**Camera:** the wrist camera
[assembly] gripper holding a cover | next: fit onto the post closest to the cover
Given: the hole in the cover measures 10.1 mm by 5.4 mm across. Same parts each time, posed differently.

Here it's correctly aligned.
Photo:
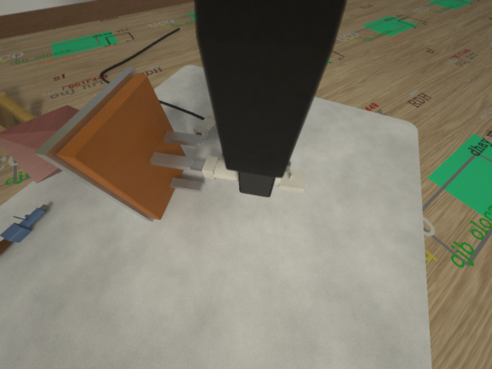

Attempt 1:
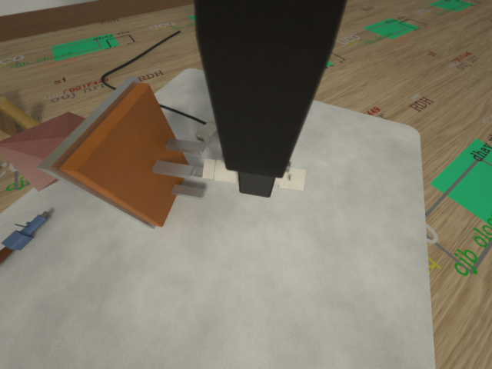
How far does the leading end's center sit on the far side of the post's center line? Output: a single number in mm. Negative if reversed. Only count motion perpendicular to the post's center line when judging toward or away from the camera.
-0.4

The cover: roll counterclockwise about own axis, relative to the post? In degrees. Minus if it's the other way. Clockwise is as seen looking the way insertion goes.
31

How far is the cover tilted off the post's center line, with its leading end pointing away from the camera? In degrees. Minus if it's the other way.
-1
